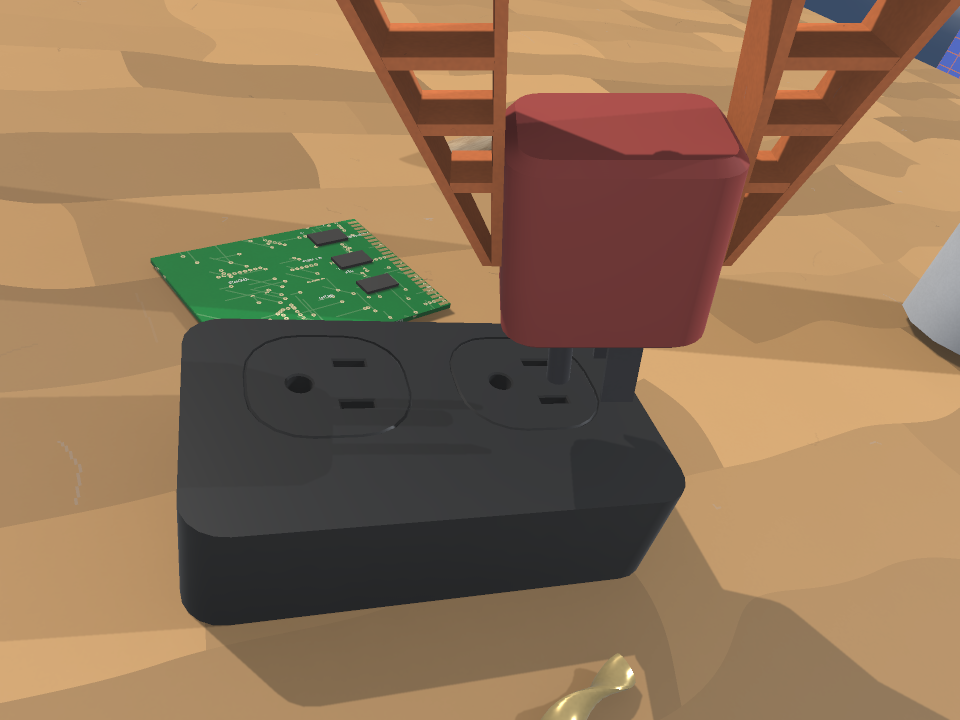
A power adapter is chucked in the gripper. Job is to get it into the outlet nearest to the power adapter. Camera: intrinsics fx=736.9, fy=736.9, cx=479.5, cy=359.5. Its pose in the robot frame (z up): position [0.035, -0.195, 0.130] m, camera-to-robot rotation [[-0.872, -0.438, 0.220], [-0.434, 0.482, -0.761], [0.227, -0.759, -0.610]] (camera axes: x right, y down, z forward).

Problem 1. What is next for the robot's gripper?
Swing the power adapter's back end 11° right and 8° away from the camera, pivoting on its tip. Roll it 15° counterclockwise, as seen from its back end. Move the power adapter 12.2 mm left and 9.2 mm away from the camera. Then guide it straight in.

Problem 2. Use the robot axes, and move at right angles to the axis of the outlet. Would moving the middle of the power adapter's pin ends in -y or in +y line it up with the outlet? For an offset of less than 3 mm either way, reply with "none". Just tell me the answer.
-y

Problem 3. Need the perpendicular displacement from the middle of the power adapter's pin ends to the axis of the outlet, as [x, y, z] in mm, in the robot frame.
[13.5, -7.2, 0.0]

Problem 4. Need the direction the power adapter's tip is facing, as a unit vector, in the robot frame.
[-0.17, -0.17, -0.97]

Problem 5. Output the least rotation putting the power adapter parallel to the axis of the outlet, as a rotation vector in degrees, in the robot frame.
[10, -10, 0]

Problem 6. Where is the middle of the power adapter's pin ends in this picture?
[586, 378]

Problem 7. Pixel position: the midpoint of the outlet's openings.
[524, 380]

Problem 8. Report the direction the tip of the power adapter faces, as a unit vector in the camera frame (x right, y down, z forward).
[0.00, 0.73, 0.68]

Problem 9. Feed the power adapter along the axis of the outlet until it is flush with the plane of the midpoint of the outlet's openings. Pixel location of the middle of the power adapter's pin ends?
[566, 425]
